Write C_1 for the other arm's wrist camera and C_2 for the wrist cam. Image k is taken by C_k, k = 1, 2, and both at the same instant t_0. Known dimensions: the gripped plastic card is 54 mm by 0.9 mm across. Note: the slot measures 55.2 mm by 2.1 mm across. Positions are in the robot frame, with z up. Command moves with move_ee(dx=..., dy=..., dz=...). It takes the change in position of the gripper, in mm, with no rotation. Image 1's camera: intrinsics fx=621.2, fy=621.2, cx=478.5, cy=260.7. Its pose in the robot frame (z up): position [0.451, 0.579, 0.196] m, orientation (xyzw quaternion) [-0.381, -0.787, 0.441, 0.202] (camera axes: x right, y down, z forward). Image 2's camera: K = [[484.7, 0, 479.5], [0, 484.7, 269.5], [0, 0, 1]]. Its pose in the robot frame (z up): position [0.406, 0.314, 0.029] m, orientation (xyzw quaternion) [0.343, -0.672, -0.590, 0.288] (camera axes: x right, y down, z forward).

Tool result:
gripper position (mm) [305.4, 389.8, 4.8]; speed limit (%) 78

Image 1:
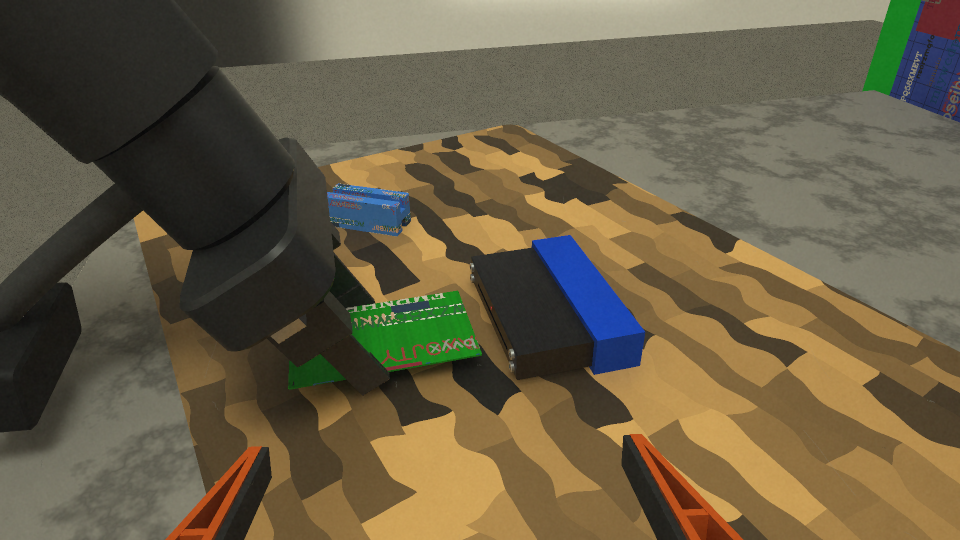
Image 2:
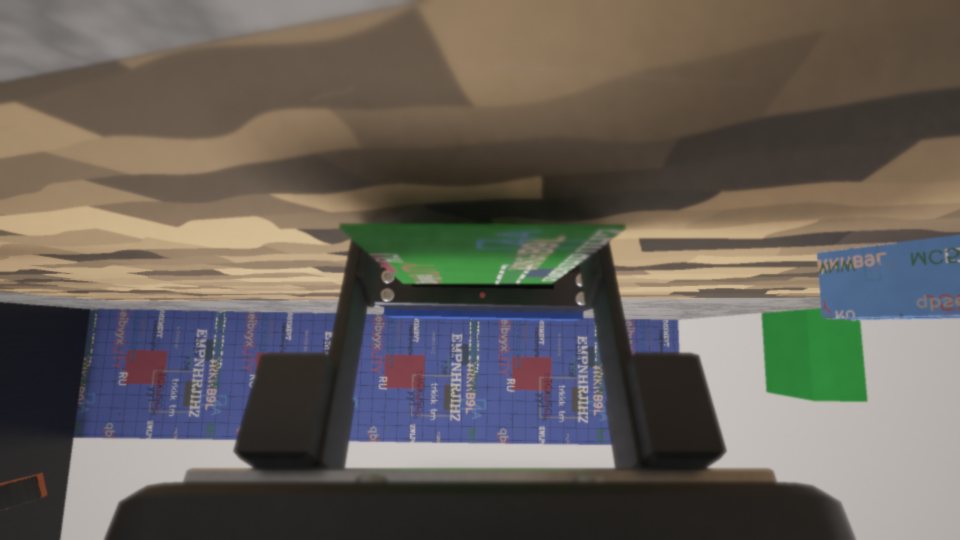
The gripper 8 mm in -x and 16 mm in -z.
move_ee(dx=-8.0, dy=0.0, dz=-16.0)
